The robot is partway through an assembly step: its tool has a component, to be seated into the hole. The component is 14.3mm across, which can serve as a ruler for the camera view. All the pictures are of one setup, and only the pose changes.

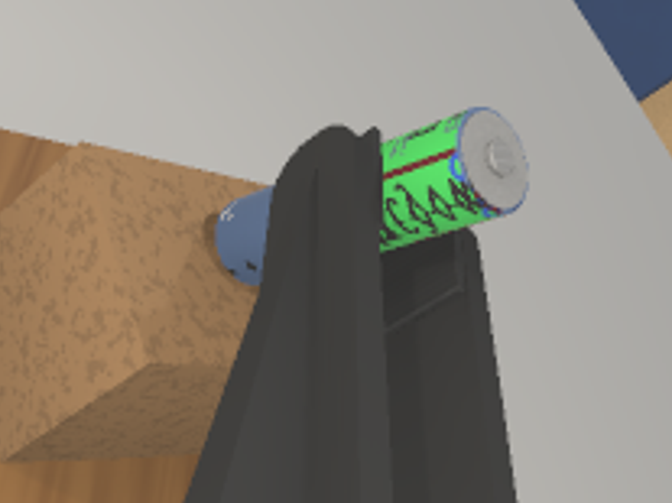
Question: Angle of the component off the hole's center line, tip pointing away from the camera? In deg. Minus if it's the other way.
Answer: 19

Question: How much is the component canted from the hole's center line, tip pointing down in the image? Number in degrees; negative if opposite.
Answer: -11
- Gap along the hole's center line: 0.003 m

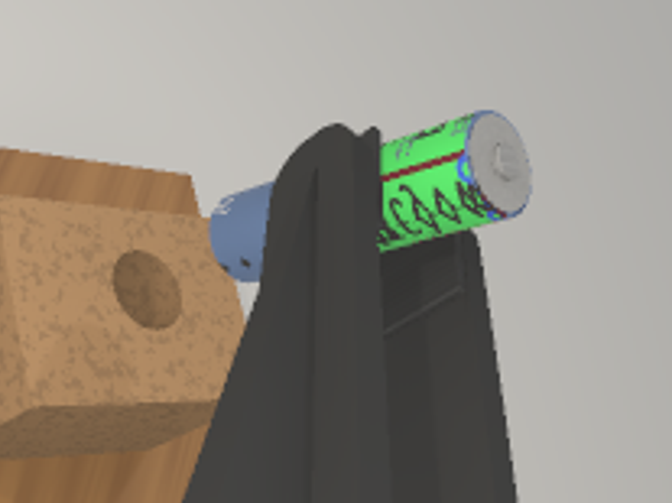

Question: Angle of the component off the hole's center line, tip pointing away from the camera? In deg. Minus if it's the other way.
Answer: 8

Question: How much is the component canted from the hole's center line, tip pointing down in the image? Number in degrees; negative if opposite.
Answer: -11
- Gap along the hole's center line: 0.026 m

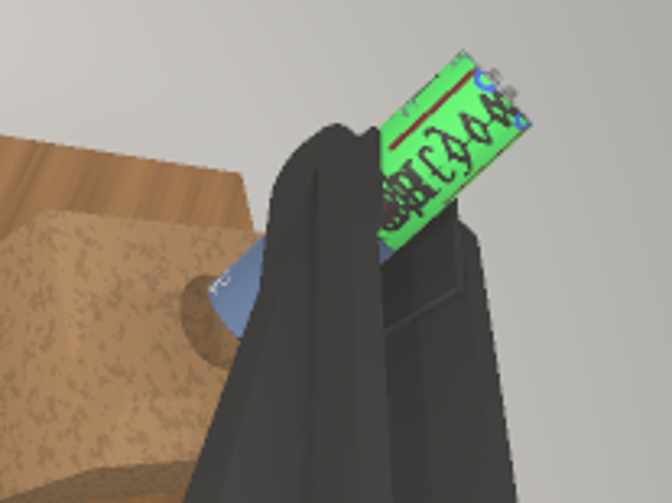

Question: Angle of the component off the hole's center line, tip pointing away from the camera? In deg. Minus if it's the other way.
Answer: -22

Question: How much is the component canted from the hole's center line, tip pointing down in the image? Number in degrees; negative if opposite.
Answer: 16
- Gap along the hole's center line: 0.006 m

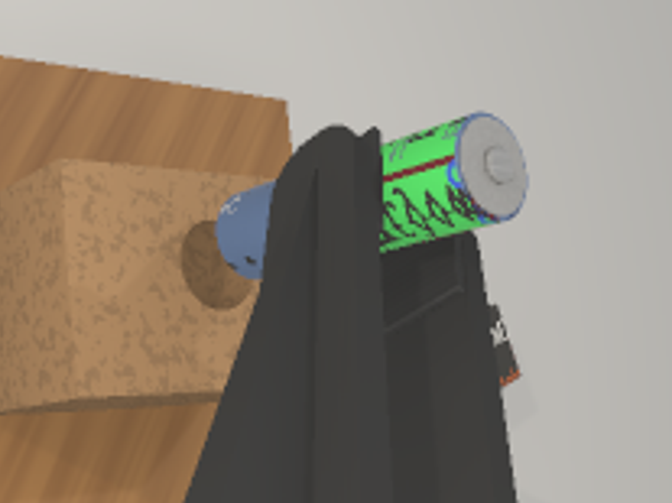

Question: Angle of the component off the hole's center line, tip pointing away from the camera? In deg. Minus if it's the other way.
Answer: 2

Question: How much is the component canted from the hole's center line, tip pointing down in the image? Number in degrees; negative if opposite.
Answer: -2
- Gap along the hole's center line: 0.007 m

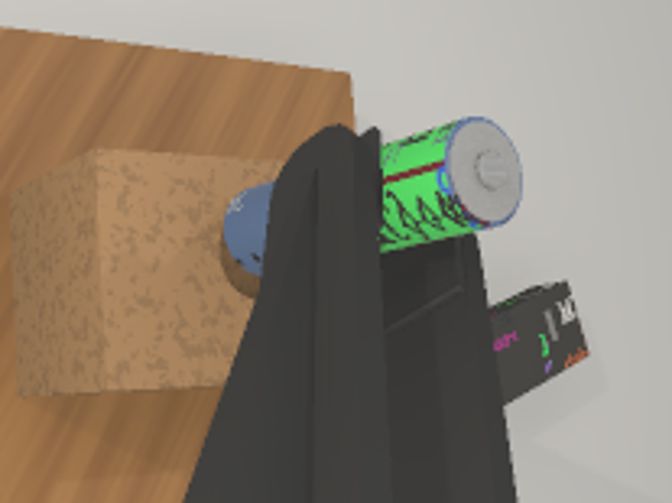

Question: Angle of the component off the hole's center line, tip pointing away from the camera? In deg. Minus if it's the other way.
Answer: -1

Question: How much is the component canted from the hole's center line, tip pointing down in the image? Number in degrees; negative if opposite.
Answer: -1
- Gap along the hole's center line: 0.000 m

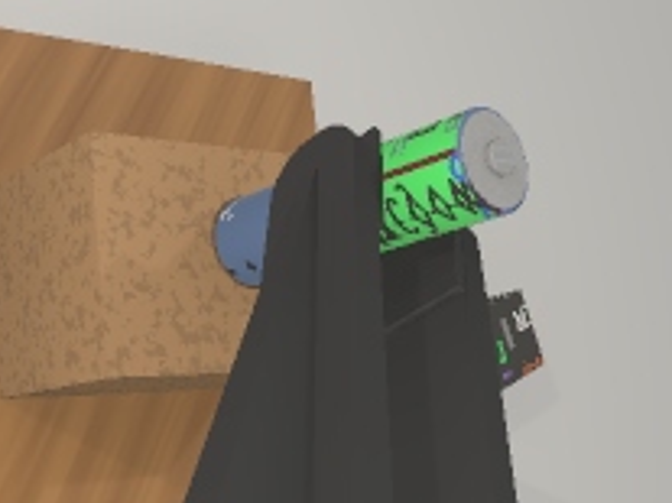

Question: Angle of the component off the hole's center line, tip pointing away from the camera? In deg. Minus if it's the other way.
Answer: 0

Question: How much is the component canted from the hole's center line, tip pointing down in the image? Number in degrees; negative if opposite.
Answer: 0
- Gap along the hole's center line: 0.000 m

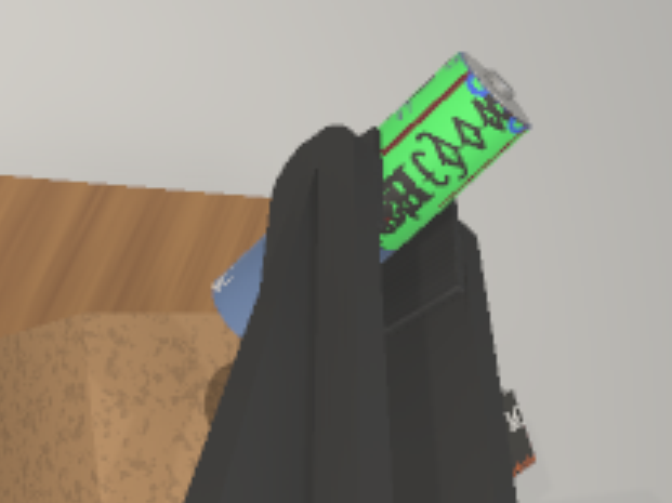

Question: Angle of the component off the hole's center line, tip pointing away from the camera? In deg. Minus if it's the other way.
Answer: -21

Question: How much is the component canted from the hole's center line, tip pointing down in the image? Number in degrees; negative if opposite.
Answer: 27
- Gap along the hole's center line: 0.014 m
